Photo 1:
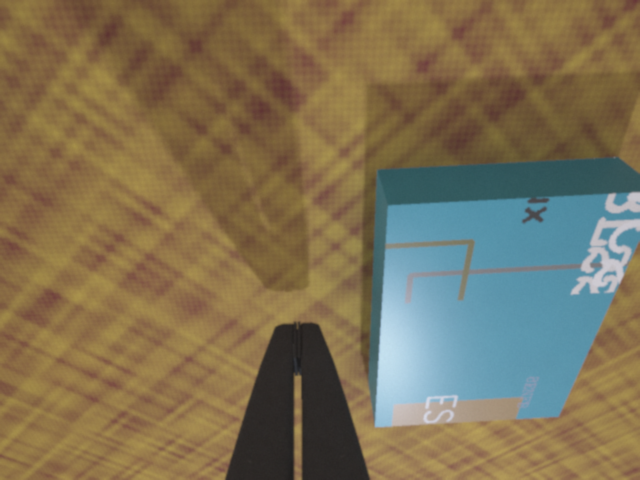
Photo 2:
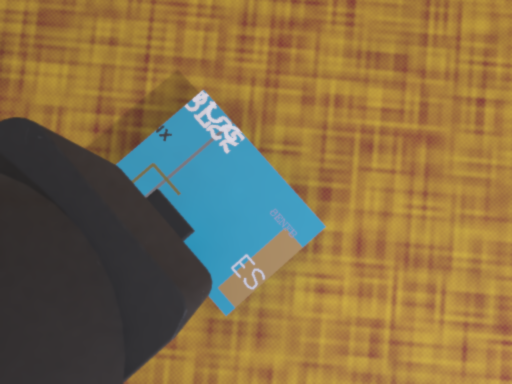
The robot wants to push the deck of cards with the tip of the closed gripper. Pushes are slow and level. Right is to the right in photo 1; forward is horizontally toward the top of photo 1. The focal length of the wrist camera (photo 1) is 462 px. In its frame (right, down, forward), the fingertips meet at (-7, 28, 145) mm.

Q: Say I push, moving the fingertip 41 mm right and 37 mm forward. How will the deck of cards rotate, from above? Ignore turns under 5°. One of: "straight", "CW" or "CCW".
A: CW

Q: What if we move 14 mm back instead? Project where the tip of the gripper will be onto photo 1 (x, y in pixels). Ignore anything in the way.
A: (298, 359)
